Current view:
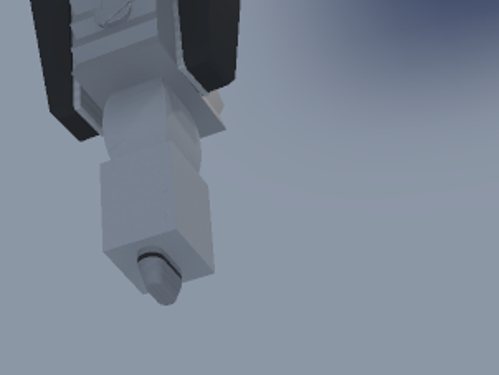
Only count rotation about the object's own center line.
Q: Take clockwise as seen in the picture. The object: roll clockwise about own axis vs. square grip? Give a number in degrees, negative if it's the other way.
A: 3
